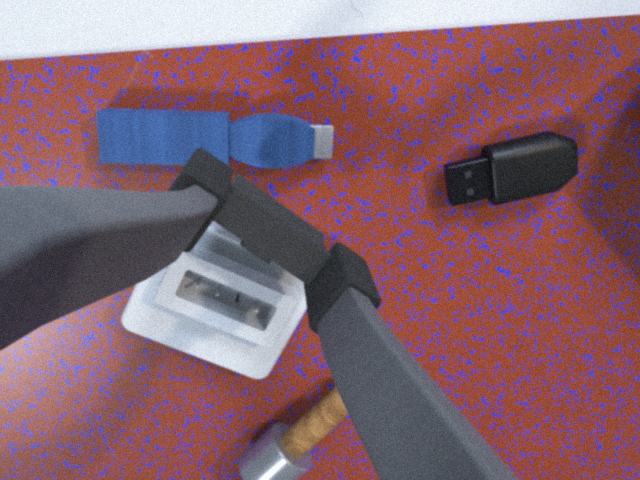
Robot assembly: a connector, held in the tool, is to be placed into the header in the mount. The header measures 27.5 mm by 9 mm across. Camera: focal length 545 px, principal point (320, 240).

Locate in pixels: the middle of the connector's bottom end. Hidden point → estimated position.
(272, 217)
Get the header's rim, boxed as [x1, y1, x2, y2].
[174, 268, 278, 332]
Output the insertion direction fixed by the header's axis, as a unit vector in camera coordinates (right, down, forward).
[-0.08, -0.37, 0.92]
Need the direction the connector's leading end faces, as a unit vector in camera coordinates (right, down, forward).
[-0.03, -0.28, 0.96]
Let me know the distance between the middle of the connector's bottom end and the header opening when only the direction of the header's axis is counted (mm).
4.3 mm
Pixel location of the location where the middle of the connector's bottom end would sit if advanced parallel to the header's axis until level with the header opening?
(272, 212)
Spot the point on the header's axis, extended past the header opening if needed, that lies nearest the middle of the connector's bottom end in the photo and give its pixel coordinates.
(225, 308)
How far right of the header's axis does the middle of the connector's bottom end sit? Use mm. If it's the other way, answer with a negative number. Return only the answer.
9.8
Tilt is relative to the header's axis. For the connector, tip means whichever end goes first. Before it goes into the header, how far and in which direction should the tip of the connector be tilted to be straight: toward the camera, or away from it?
5° toward the camera
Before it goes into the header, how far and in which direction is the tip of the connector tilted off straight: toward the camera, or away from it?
5° away from the camera
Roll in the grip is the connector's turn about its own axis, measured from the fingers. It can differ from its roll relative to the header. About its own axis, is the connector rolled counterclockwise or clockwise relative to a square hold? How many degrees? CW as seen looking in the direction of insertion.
0°
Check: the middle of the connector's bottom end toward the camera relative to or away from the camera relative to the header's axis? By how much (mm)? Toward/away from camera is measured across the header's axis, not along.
Toward, 27.6 mm
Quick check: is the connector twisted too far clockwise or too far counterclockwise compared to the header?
clockwise
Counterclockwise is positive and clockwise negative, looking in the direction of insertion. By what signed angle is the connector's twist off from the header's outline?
-9°
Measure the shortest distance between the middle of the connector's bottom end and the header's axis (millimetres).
29.3 mm
